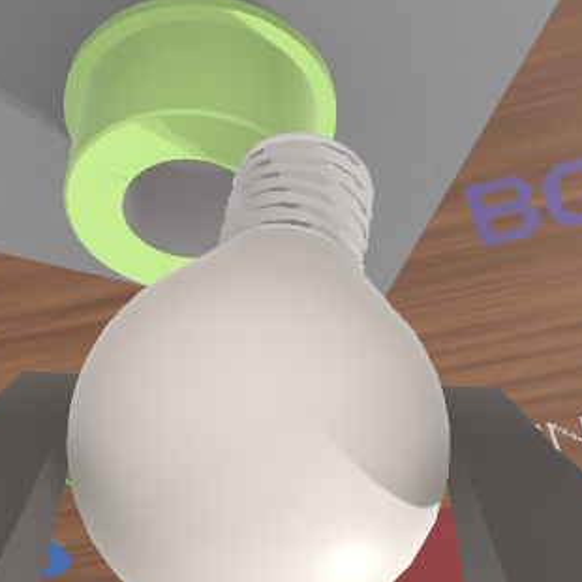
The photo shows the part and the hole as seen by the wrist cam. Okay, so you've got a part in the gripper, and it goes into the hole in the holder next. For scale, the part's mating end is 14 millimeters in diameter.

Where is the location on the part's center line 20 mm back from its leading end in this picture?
(277,332)

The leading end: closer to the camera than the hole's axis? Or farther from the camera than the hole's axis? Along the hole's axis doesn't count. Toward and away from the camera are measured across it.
Closer

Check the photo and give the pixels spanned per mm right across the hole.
9.4

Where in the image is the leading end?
(304,183)

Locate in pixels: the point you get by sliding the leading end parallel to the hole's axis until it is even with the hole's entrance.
(304,157)

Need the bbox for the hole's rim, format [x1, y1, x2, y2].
[122, 159, 258, 257]

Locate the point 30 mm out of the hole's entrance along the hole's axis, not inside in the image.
(167,444)

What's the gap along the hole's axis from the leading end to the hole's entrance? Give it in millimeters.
3.8 mm

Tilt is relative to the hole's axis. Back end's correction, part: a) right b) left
a

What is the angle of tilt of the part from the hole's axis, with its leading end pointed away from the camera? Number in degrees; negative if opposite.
+1

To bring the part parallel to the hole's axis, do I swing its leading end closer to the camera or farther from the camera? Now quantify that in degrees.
1° closer

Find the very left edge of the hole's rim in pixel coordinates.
(122,206)

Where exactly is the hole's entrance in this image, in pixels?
(190,210)
